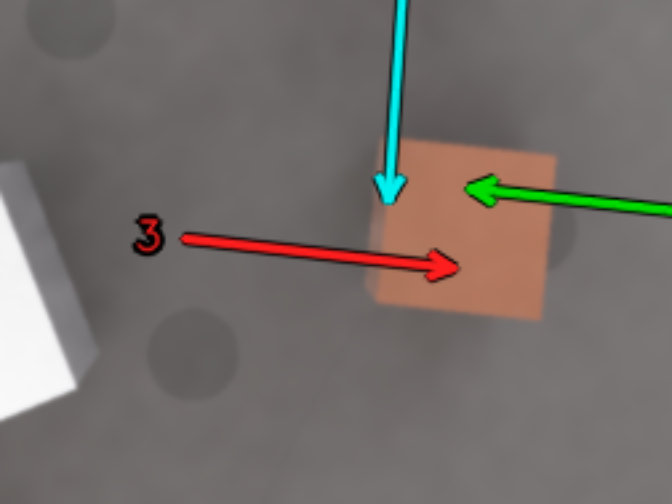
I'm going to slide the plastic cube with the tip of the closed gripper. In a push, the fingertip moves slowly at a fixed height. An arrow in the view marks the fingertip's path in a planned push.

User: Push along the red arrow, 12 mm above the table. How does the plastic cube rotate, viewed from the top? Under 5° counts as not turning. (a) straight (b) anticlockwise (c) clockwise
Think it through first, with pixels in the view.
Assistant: The push goes from (185, 238) to (452, 268).
In the view, it goes mostly right.
The center of mass is at (456, 224).
The push's line passes below the center of mass.
Pushing right, below the center of mass, turns it counterclockwise.
Answer: b
